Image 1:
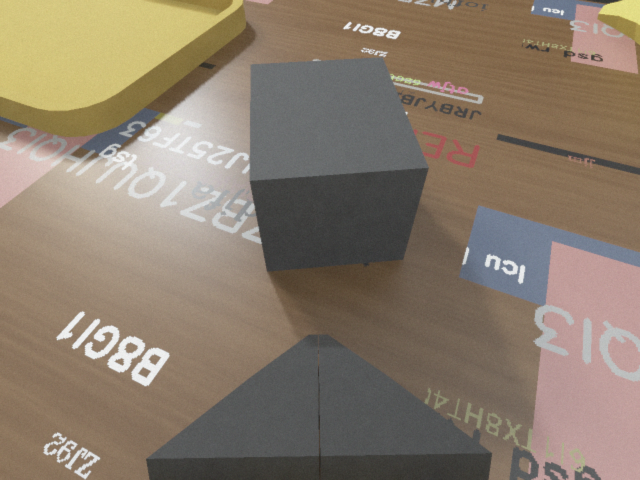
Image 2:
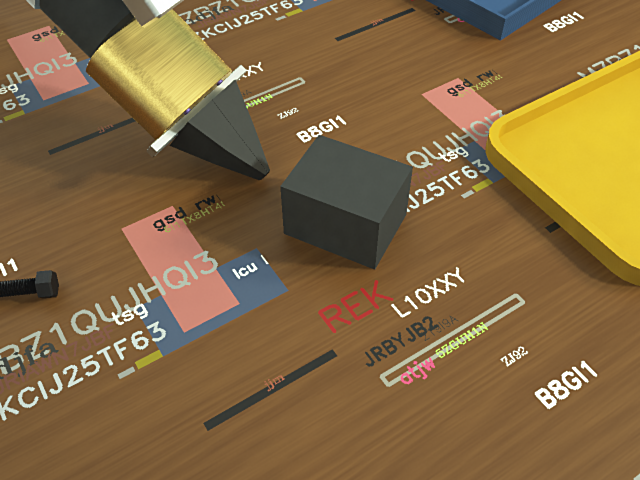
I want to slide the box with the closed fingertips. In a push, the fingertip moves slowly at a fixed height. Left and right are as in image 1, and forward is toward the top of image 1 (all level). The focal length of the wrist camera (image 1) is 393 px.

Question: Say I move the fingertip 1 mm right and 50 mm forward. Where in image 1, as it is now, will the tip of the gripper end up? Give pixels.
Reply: [322, 224]

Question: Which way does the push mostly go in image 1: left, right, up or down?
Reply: up

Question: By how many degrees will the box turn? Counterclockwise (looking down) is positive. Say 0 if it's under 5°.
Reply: 0

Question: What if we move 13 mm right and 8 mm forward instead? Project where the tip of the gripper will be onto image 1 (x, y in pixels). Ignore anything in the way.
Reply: [359, 323]

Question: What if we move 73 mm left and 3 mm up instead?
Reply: [74, 344]

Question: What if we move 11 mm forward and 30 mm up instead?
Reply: [317, 260]

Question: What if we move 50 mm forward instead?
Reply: [318, 224]
